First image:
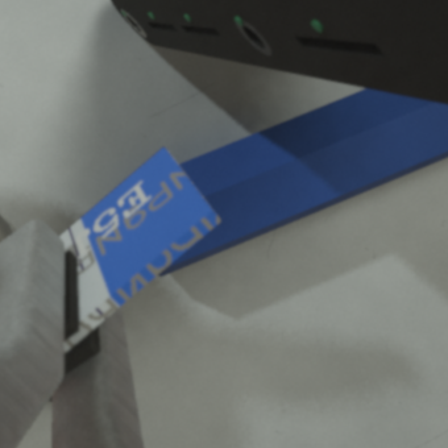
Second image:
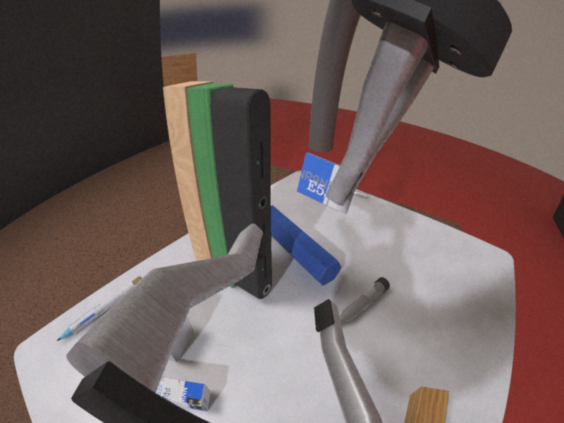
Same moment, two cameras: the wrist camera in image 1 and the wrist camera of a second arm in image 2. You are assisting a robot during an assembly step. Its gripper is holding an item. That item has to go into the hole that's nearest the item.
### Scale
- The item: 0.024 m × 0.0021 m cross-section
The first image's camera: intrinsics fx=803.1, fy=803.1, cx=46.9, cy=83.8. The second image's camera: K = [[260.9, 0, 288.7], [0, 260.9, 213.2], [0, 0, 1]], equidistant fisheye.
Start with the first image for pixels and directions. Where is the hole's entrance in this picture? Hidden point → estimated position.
(335, 46)
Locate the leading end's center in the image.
(190, 179)
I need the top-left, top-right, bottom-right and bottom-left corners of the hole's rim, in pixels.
(293, 36), (375, 43), (386, 58), (303, 47)
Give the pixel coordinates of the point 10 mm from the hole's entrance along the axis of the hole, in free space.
(284, 92)
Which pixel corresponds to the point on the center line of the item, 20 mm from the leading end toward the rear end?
(85, 268)
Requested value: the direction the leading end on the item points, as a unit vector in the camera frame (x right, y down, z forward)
[0.75, -0.66, -0.09]
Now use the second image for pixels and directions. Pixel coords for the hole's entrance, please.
(262, 160)
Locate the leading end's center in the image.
(301, 172)
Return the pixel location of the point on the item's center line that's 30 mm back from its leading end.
(349, 193)
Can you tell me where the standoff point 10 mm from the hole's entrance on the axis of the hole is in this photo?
(275, 164)
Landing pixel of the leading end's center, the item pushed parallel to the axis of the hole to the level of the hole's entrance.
(262, 160)
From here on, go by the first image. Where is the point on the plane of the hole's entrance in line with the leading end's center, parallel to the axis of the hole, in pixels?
(335, 45)
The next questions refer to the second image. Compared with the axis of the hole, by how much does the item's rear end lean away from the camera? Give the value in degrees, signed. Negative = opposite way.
4
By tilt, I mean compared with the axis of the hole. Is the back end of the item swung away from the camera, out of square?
Yes
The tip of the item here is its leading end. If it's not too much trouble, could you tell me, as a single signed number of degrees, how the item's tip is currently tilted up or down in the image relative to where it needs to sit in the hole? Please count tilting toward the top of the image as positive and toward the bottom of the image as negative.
+6°
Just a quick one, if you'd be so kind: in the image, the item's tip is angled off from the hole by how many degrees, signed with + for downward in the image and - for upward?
-6°
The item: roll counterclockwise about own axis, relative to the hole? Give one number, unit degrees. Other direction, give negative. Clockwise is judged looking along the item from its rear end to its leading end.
-7
